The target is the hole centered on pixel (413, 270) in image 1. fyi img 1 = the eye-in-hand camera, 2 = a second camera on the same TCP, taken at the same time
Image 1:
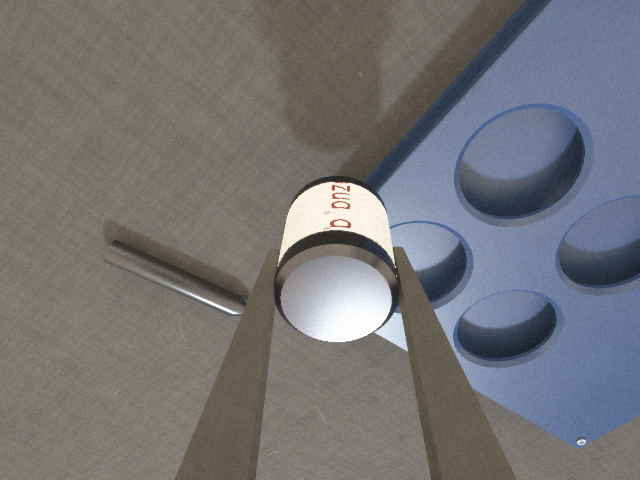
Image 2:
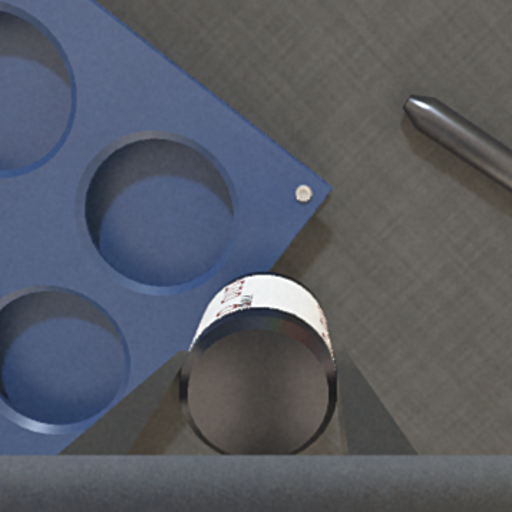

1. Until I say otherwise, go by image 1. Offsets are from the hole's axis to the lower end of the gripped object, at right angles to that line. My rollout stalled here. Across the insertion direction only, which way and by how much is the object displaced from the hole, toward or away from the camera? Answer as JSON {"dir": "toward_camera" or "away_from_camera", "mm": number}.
{"dir": "toward_camera", "mm": 32.5}

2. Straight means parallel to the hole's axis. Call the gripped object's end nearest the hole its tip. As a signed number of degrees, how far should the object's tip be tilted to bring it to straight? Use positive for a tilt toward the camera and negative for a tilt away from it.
+2°

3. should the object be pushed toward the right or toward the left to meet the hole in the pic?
toward the right
